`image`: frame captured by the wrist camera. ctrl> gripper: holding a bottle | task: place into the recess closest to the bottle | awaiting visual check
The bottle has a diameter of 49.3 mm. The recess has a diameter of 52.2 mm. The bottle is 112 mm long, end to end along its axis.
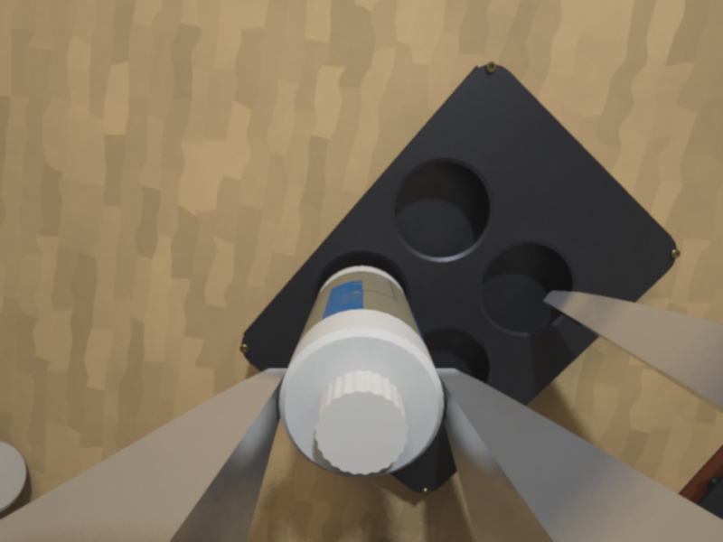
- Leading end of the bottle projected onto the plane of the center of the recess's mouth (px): [361, 304]
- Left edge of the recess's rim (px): [316, 299]
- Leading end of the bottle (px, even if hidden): [361, 310]
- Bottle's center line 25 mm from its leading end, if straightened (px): [361, 325]
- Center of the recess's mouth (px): [361, 299]
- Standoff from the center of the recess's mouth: 11.5 mm

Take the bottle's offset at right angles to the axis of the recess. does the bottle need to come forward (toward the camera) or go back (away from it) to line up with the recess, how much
forward, 2.9 mm

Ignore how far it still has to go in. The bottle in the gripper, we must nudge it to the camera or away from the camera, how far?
To the camera, 2.9 mm.

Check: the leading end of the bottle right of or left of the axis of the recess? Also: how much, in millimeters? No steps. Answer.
0.2 mm left
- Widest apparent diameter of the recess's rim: 91 px
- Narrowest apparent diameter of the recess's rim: 88 px

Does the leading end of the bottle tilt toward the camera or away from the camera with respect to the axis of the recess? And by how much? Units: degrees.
0.0°
